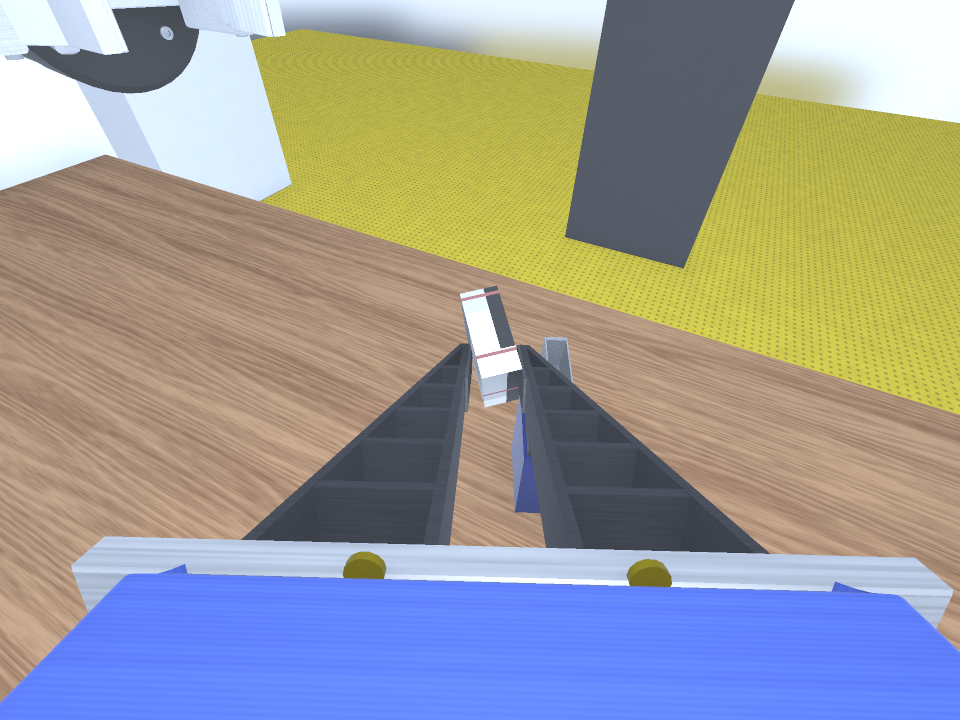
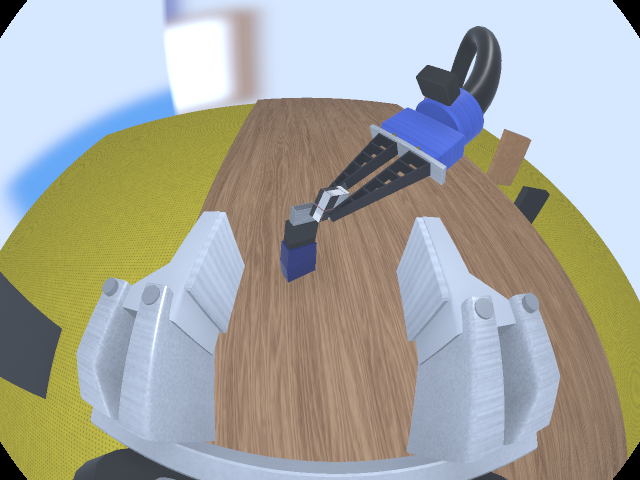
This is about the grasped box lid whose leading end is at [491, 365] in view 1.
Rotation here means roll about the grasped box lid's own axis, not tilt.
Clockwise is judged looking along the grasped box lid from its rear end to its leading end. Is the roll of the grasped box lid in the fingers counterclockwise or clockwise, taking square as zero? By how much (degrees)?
Counterclockwise, 15°
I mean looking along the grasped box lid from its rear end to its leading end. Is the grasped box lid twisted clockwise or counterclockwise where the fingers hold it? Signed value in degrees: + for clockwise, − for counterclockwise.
-15
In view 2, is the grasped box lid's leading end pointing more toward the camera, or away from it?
Away
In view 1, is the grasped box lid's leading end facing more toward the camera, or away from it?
Away
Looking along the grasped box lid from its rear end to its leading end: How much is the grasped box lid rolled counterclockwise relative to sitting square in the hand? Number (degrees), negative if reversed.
15
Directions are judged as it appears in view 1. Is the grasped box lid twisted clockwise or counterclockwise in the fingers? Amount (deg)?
Counterclockwise, 15°
